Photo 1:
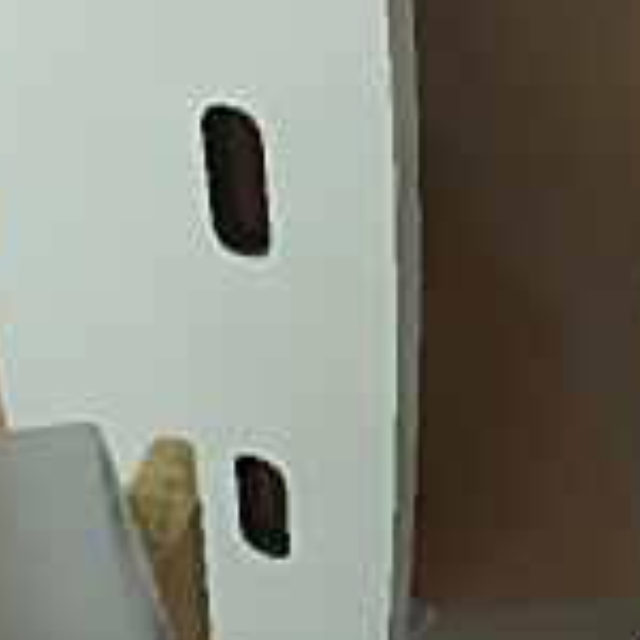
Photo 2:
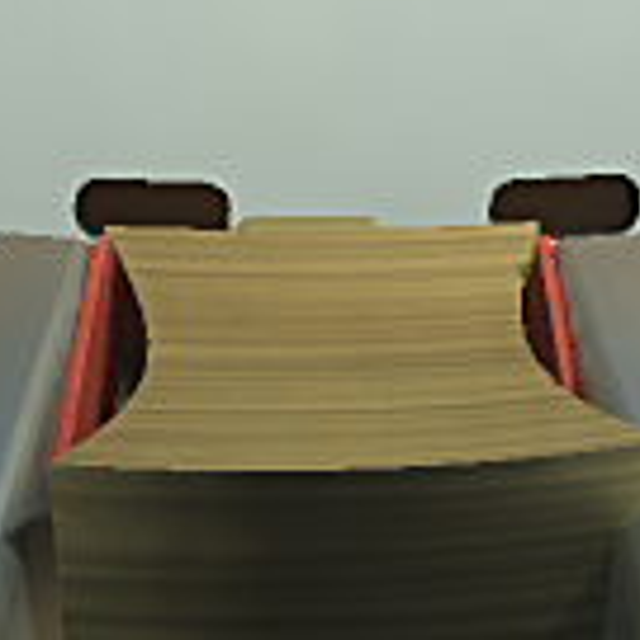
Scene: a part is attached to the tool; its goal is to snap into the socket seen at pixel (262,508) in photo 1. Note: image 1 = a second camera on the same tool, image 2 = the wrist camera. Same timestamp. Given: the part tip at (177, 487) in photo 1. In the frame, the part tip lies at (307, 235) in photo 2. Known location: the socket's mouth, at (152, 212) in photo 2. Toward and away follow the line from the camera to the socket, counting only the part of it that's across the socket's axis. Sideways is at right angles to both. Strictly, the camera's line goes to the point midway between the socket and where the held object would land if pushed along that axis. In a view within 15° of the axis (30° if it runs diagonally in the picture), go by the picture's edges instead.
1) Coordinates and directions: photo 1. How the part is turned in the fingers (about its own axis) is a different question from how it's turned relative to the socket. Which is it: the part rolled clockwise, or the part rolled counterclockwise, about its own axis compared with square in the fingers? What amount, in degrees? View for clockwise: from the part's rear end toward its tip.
Clockwise, 1 degree

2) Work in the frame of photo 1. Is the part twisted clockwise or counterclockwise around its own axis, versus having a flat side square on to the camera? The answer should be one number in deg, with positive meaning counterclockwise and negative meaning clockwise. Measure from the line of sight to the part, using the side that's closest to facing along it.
23

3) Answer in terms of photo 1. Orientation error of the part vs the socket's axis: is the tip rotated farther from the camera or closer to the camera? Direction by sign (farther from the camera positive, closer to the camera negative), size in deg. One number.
13

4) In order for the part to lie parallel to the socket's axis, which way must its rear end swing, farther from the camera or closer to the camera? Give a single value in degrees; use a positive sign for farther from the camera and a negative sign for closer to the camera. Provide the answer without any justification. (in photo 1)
13

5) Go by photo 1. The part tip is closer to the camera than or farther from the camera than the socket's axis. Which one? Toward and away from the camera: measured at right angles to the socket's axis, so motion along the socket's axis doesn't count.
Closer

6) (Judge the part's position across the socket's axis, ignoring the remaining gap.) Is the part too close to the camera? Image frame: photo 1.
Yes.
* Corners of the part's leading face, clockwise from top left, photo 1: (152, 434), (194, 440), (201, 536), (162, 530)
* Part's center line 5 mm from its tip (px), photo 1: (159, 523)
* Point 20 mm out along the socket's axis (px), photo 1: (141, 629)
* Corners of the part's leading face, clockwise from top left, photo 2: (237, 215), (378, 215), (377, 253), (237, 254)
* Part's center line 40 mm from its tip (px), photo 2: (349, 504)
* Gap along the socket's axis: 13.2 mm
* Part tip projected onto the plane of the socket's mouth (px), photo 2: (305, 222)
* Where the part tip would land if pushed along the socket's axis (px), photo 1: (260, 407)

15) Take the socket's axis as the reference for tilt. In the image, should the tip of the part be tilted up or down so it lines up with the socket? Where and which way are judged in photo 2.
down

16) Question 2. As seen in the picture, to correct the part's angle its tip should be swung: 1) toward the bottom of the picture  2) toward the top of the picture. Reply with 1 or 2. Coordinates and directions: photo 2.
1
